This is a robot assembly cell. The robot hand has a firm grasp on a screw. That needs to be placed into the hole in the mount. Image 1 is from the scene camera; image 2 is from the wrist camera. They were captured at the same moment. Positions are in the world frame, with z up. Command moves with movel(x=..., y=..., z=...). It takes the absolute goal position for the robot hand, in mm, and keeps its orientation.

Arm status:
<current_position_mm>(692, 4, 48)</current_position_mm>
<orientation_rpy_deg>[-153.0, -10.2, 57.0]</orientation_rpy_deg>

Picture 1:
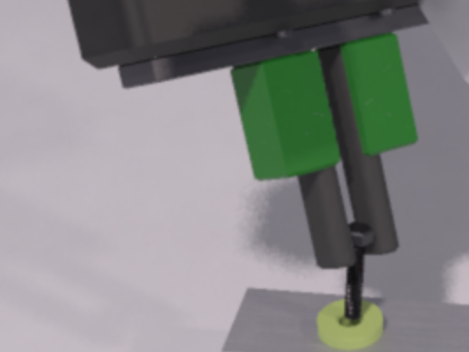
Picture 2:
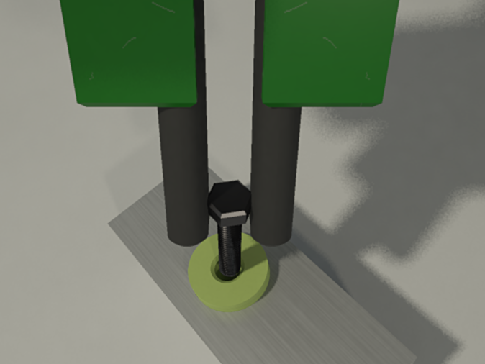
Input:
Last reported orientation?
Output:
[-153.0, -10.2, 57.0]

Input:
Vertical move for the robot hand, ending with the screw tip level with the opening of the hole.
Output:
movel(x=692, y=4, z=47)

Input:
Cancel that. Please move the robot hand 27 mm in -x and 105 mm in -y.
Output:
movel(x=665, y=-101, z=48)
